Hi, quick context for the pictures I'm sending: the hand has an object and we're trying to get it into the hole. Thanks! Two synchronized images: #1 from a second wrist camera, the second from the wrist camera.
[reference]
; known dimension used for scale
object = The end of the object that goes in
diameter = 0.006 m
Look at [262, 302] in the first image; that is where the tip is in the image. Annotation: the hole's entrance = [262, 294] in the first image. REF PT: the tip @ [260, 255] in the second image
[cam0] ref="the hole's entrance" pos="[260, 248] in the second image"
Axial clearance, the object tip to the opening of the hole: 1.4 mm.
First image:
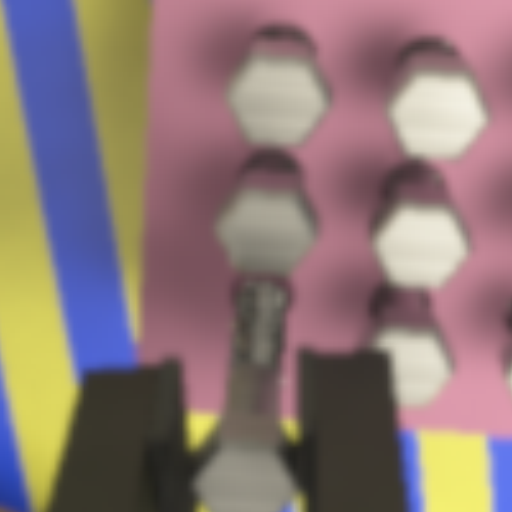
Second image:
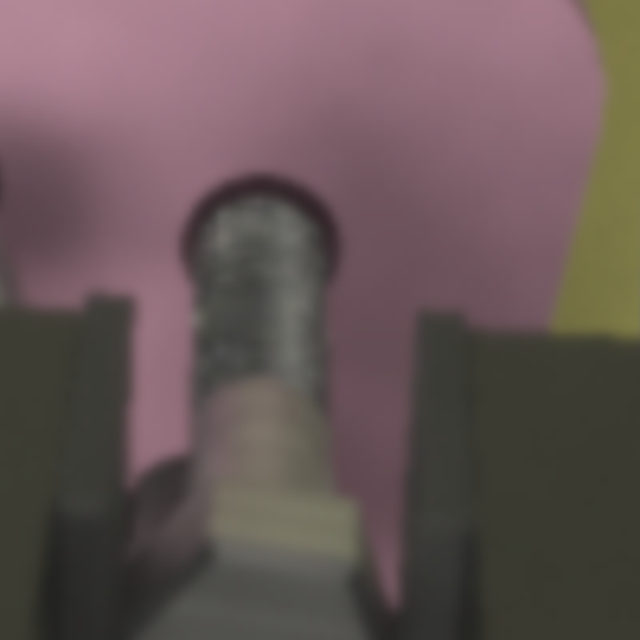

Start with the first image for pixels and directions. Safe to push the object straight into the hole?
Yes. It's lined up and straight, so guide it straight in.

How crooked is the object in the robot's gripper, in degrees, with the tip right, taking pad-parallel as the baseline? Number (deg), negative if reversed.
1
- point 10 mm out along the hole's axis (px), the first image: [258, 336]
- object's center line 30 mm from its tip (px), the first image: [249, 445]
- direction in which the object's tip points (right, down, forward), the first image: [-0.01, -0.40, 0.92]
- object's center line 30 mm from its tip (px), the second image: [258, 573]
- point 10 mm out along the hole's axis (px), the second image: [259, 341]
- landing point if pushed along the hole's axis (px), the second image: [260, 243]
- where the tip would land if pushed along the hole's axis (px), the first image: [262, 296]
